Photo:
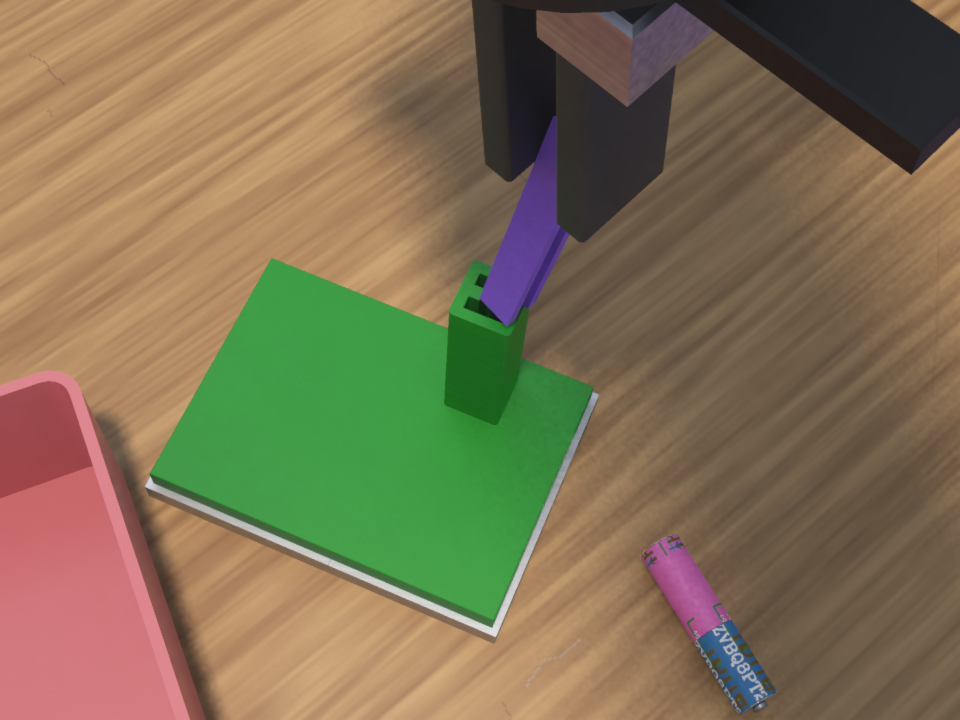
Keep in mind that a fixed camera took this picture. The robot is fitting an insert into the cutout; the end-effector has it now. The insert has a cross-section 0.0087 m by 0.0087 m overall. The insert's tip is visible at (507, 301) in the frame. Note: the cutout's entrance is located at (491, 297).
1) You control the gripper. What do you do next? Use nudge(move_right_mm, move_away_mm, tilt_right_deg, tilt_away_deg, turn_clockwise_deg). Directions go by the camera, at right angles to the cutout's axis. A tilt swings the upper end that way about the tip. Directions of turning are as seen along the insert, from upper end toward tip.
nudge(-3.5, 1.6, -7, 4, -23)
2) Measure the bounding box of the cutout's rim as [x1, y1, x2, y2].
[465, 274, 517, 322]
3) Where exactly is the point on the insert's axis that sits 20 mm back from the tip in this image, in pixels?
(524, 263)
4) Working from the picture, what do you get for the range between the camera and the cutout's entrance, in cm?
31.4 cm
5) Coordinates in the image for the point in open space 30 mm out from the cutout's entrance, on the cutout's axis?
(499, 227)
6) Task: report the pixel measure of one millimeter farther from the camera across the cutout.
4.0
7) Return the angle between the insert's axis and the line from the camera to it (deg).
24.6
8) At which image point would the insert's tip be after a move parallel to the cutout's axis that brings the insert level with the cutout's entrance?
(506, 306)
